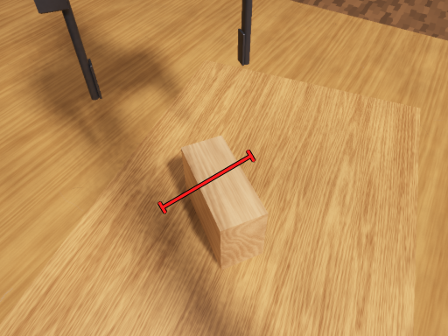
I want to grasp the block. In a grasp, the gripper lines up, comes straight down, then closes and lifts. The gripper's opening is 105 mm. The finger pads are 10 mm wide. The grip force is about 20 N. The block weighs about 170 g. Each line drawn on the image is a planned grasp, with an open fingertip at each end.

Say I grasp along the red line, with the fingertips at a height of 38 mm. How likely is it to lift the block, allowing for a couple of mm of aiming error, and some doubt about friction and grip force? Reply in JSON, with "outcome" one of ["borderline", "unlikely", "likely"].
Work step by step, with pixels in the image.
Open fingertips: (162, 207) and (250, 155)
Way in: clear.
The fingers overlap it by 29 mm from their tips.
Width at the pads: 44 mm
Once gripped, the pads press on it about 10° from head-on.
Weight: about 170 g
Center of mass: (221, 200), 24 mm horizontally from the middle of where it's gripped
The pads can hold that.
Answer: {"outcome": "likely"}
